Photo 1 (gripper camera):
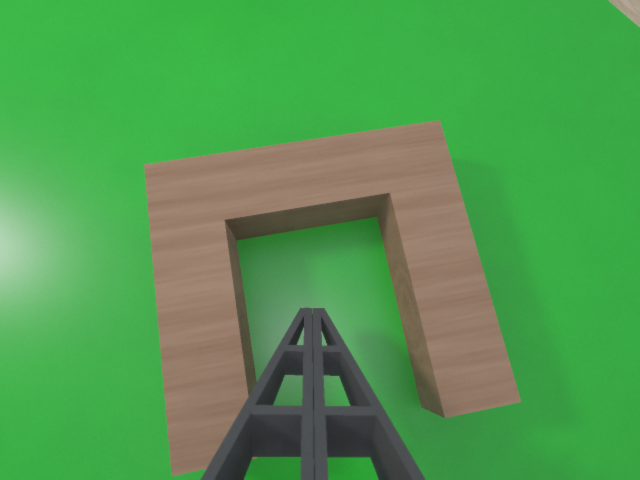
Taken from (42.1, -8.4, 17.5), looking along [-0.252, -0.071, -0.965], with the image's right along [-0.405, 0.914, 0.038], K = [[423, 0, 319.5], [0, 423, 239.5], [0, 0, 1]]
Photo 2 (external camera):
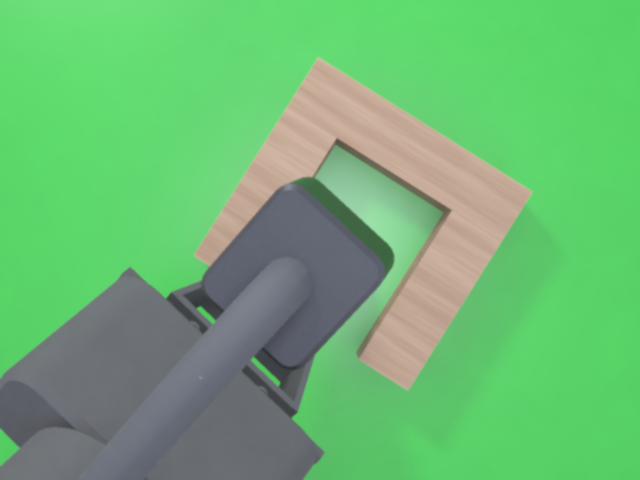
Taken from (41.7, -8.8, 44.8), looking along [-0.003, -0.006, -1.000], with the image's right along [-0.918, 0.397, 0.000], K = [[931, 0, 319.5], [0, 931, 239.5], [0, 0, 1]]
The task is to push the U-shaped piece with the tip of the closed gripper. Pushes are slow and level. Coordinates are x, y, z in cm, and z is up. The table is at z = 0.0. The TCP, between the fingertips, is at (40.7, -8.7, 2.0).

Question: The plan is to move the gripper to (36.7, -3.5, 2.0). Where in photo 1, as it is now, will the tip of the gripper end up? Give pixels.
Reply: (482, 272)

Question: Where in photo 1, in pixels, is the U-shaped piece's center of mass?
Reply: (316, 260)

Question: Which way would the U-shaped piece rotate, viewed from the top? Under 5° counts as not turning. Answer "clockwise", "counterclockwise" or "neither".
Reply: counterclockwise

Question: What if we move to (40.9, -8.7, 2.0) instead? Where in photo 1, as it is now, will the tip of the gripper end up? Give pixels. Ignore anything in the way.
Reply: (309, 319)
